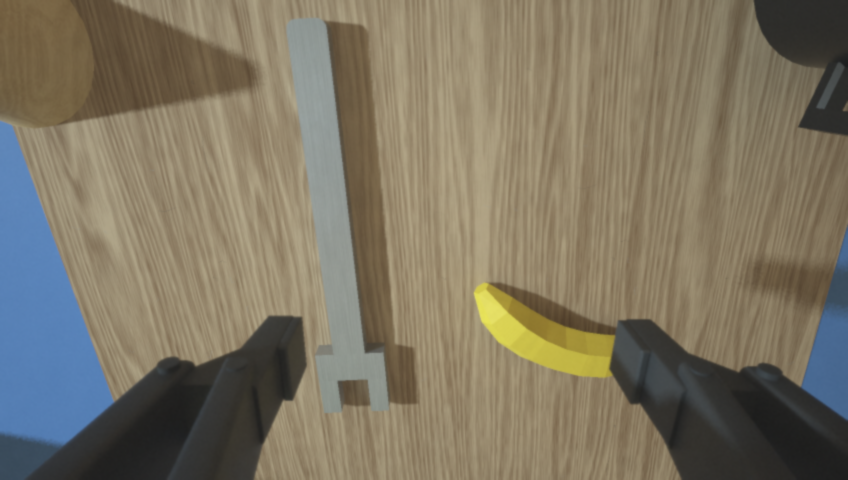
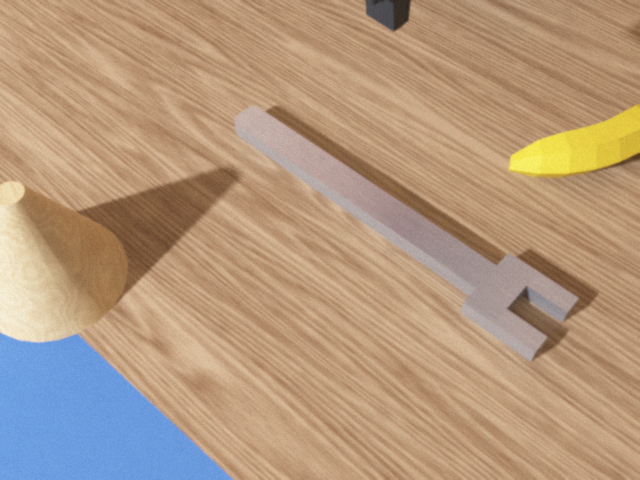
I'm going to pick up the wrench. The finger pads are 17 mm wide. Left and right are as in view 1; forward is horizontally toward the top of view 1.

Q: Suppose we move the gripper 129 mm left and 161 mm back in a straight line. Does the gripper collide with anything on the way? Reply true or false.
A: false
